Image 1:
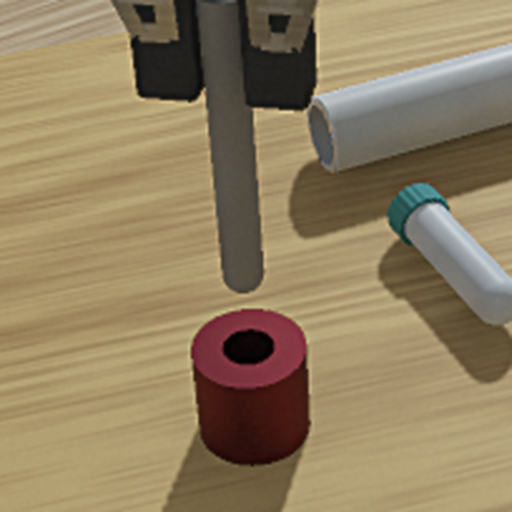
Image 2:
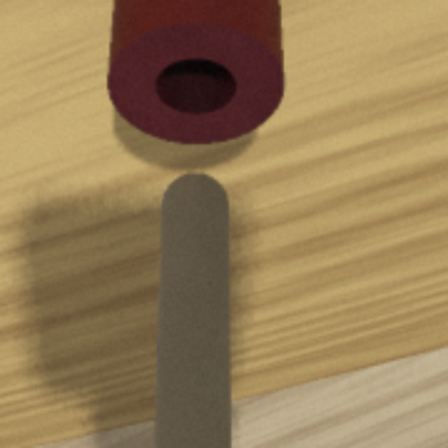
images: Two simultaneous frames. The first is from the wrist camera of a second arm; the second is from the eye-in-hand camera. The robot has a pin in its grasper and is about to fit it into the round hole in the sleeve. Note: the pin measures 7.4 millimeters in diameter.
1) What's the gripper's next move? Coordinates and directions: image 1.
It's lined up and straight, so slide it straight in.
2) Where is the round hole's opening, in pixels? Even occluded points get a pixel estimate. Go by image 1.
(248, 347)
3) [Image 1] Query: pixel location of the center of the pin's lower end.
(244, 288)
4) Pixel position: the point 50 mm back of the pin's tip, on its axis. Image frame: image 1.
(224, 42)
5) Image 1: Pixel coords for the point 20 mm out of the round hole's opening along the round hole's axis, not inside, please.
(241, 261)
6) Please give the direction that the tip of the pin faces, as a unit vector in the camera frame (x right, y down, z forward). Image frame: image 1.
[0.05, 0.75, 0.66]
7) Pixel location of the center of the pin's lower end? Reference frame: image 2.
(195, 180)
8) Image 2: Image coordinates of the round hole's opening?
(195, 86)
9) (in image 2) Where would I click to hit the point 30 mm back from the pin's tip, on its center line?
(192, 423)
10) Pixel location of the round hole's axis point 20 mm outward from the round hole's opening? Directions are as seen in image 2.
(194, 223)
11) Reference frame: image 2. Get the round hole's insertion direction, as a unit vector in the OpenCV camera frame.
[0.01, -0.78, 0.63]
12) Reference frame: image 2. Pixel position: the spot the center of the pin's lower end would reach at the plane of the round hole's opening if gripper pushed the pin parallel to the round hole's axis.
(196, 87)
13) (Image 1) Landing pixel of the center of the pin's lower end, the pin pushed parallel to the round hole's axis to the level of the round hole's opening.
(249, 347)
